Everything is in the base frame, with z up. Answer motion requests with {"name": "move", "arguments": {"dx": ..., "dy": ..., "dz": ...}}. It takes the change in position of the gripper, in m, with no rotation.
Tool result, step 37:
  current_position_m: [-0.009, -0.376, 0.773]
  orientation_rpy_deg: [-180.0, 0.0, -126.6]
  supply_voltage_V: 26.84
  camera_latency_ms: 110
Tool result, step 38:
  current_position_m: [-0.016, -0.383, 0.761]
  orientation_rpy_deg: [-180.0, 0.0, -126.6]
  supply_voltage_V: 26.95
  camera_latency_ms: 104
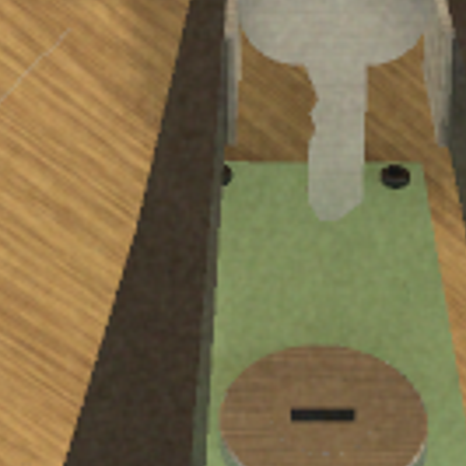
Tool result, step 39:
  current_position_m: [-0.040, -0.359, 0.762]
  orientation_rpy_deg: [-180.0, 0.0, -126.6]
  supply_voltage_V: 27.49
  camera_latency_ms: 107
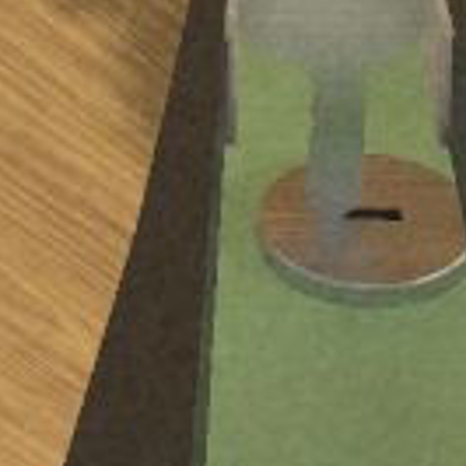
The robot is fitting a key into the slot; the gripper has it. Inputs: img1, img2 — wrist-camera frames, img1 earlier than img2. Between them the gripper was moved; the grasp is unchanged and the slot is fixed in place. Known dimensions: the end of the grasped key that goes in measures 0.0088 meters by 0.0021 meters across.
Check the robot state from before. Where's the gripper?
[-0.040, -0.359, 0.762]

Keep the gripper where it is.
{"name": "move", "arguments": {"dx": 0.000, "dy": 0.000, "dz": 0.000}}

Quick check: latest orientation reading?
[-180.0, 0.0, -126.6]

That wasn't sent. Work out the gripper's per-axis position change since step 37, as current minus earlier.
[-0.031, 0.017, -0.011]
